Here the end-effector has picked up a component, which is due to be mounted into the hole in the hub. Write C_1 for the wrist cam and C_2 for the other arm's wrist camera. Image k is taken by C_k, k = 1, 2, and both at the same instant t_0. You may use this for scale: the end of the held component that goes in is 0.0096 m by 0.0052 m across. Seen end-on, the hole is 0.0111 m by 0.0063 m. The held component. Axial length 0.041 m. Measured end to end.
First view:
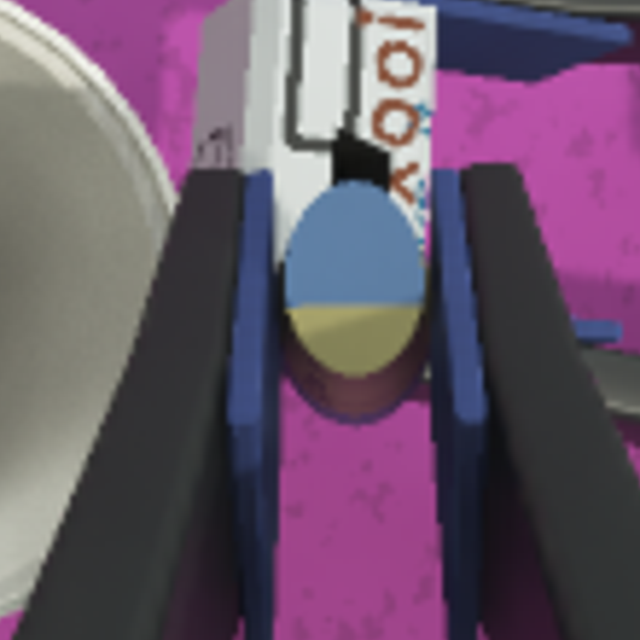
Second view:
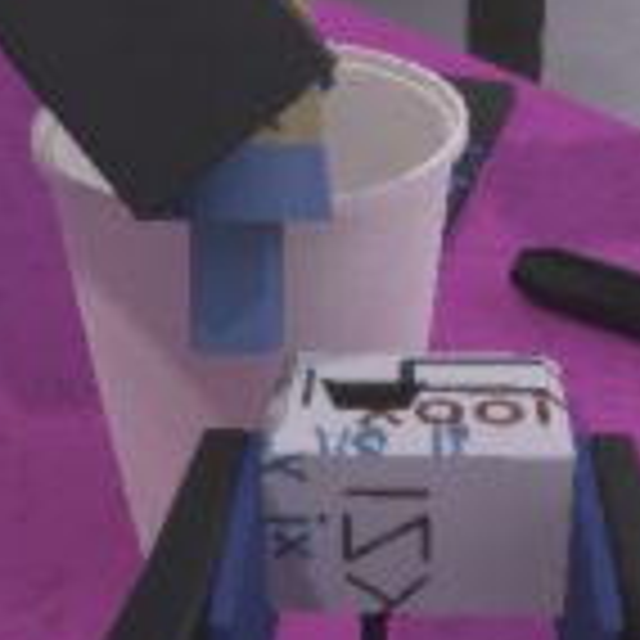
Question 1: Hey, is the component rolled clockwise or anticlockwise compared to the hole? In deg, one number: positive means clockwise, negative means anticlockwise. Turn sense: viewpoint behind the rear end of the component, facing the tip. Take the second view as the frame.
-4
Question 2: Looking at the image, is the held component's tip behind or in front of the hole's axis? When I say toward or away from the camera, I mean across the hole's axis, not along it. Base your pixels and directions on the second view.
behind
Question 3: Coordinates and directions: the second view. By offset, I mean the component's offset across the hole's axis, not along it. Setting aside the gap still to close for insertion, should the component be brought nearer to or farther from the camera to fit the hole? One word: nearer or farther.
nearer
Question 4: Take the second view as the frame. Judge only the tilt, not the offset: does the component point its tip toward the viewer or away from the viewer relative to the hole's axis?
toward
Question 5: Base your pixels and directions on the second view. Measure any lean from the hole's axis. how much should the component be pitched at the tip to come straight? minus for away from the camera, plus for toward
-21°
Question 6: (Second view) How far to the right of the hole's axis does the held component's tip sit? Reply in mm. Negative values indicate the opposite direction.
-14
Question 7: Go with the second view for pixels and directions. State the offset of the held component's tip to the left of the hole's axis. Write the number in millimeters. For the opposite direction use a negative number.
14
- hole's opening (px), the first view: (360, 185)
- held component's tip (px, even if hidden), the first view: (354, 323)
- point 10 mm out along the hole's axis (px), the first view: (399, 170)
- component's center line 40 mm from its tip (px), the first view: (354, 279)
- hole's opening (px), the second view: (372, 395)
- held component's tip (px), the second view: (235, 351)
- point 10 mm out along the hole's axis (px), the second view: (372, 304)
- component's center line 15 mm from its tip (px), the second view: (234, 201)
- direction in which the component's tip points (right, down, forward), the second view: [0.00, 1.00, 0.02]
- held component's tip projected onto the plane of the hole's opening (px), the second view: (237, 386)
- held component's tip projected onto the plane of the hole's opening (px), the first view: (340, 325)
